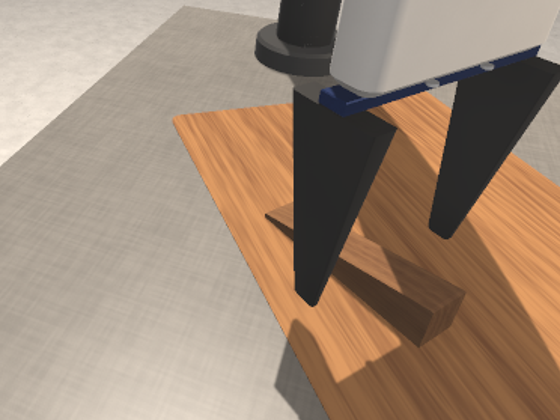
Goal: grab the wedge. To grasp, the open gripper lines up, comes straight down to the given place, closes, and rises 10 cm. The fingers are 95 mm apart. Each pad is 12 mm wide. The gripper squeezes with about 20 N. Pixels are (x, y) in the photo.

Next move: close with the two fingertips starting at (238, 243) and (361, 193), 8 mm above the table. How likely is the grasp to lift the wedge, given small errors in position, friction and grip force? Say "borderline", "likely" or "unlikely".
borderline
